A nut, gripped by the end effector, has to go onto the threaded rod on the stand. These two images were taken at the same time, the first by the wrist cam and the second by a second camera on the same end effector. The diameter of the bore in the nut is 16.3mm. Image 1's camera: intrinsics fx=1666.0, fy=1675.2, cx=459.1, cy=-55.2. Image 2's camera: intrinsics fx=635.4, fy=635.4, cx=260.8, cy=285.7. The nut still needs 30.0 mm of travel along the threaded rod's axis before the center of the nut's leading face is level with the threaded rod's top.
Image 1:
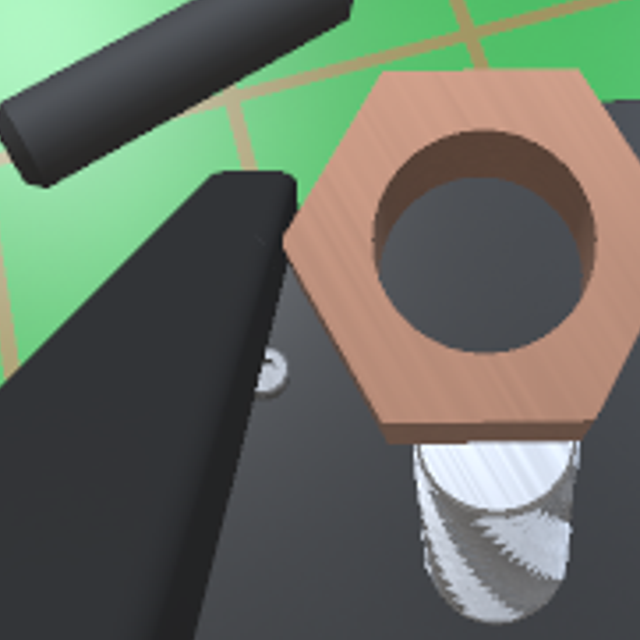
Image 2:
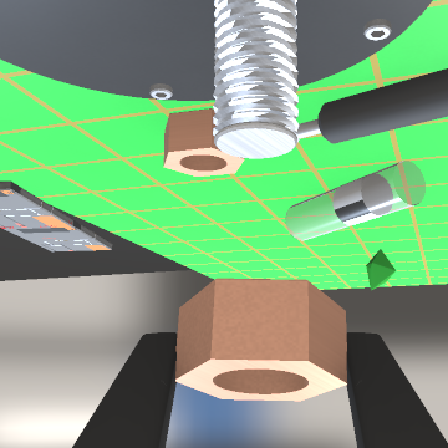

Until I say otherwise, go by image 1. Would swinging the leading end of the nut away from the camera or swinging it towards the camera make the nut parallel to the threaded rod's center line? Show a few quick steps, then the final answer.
Leading end at (480, 276)
10 mm back along its center line: (483, 249)
If it were straight, that would be at (479, 217)
The difference has a component of 30.1 px towards the camera
At about 12.1 px/mm, that's 30.1 / 12.1 = 2.5 mm
Its back end leans asin(2.5 / 10) = 14° that way, so its leading end points away from the camera
So: Towards

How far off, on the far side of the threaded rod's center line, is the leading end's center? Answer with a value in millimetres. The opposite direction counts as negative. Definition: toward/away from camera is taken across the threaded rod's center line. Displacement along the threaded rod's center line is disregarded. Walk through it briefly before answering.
Image 1: leading end at (480, 276), threaded rod at (496, 432)
Image 2: leading end at (262, 307), threaded rod at (255, 144)
Let g be the gap along the axis, d the offset away from image 1's camera, and s the offset to the right in image 1
s ≈ -1.2 mm
In image 1 it looks 11.9 mm out along the axis: 0.36 g + 0.93 d + 0.01 s = 11.9
In image 2 it looks 28.4 mm out along the axis: 0.93 g + 0.37 d = 28.4
Solving: g = 30.1 mm, d = 1.2 mm
So: 1.2

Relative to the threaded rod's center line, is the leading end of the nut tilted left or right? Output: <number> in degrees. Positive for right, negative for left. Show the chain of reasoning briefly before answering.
Leading end at (480, 276)
10 mm back along its center line: (483, 249)
If it were straight, that would be at (479, 217)
The difference has a component of 3.4 px right
At about 13.34 px/mm, that's 3.4 / 13.34 = 0.3 mm
Its back end leans asin(0.3 / 10) = 2° that way, so its leading end points left
So: -2

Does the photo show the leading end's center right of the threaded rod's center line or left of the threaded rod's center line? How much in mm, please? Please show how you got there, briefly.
Leading end at (480, 276), threaded rod at (496, 432)
Gap along the axis ≈ 30.0 mm
Pushed straight on, it lands at (482, 418)
Its miss has a component of 13.0 px left
Scale that way ≈ 10.61 px/mm
Offset = 13.0 / 10.61 = 1.2 mm
So: 1.2 mm left
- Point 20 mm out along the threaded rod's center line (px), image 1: (496, 344)
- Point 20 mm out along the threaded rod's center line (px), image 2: (255, 251)
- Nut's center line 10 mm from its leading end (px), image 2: (261, 361)
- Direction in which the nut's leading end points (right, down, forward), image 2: [0.02, -0.92, 0.40]
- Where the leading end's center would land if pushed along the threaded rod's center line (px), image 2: (262, 147)

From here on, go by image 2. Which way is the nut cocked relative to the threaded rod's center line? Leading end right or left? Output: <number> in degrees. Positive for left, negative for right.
-1

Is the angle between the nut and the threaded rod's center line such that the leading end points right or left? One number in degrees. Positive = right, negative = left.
1
